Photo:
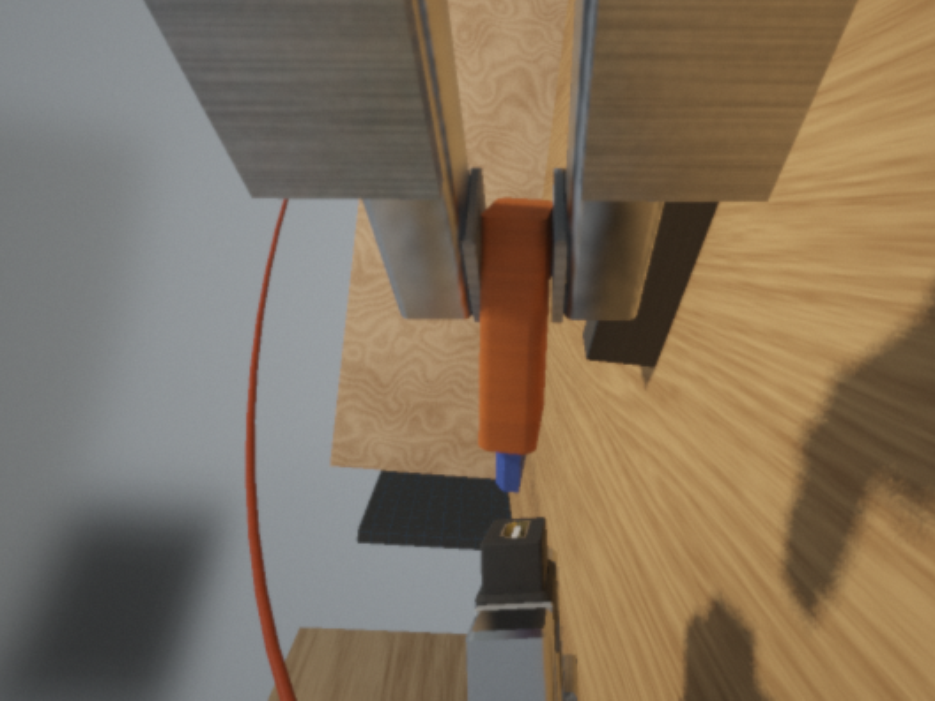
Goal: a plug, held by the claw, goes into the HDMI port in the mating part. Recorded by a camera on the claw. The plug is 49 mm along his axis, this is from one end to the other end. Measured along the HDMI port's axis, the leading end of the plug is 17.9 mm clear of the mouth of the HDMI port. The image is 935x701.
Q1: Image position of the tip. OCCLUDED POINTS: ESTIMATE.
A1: [511, 468]

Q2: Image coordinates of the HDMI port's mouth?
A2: [515, 529]

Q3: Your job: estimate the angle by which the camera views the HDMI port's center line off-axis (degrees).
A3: 77°

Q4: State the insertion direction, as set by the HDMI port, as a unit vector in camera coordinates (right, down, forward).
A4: [0.06, 0.98, -0.19]

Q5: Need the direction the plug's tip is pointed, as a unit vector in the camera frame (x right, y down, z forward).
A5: [-0.04, 0.95, 0.30]

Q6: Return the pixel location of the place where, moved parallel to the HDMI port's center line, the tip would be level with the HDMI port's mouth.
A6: [516, 571]

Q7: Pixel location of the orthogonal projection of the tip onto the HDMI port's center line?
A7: [511, 449]

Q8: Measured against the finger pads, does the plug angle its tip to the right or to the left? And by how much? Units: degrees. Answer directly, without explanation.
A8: Left, 2°

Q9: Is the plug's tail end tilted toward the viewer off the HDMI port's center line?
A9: Yes

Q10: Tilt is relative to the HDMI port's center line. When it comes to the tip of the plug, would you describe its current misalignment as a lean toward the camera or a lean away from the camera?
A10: Away

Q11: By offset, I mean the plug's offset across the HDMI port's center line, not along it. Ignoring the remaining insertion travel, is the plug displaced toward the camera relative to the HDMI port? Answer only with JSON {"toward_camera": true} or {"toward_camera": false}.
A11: {"toward_camera": true}

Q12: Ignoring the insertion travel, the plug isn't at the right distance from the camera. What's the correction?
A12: Move it farther from the camera.

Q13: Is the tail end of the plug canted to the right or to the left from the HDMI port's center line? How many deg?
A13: Right, 4°

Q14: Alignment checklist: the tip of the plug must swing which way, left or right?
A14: right

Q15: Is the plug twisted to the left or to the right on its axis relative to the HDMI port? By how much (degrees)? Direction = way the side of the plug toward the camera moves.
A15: Left, 3°
